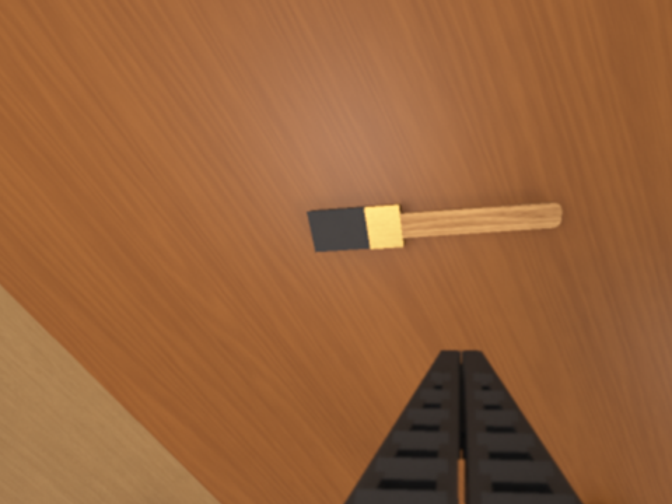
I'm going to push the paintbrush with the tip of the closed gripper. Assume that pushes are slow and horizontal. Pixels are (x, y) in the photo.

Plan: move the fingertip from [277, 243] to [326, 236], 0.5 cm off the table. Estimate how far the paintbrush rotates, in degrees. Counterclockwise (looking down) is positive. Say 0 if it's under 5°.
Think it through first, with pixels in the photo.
In the photo, it goes mostly right.
The center of mass is at [417, 224].
The push's line passes through the center of mass.
Pushing right, through the center of mass, slides it with almost no turn.
Answer: 0
